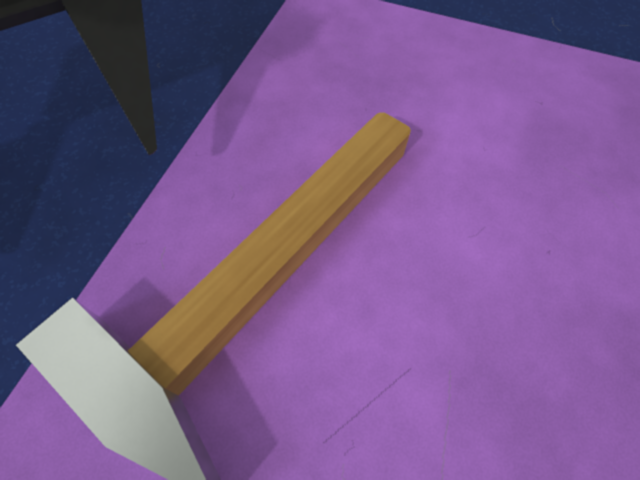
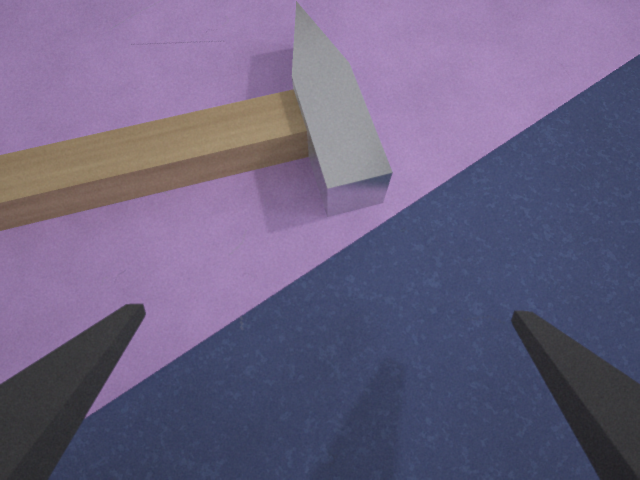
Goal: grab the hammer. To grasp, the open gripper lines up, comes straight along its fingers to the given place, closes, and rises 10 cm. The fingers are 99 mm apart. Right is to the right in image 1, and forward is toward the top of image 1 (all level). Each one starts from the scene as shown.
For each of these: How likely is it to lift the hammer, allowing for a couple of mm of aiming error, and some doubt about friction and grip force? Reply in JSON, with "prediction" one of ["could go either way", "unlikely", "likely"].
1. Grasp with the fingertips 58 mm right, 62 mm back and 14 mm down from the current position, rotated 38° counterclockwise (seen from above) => {"prediction": "could go either way"}
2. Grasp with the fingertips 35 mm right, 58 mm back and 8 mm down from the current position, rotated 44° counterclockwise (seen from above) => {"prediction": "unlikely"}
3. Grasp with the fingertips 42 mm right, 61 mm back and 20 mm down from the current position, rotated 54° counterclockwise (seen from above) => {"prediction": "likely"}
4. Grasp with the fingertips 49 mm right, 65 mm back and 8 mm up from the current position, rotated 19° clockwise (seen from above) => {"prediction": "unlikely"}
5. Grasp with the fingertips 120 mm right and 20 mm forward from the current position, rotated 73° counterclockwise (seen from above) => {"prediction": "unlikely"}
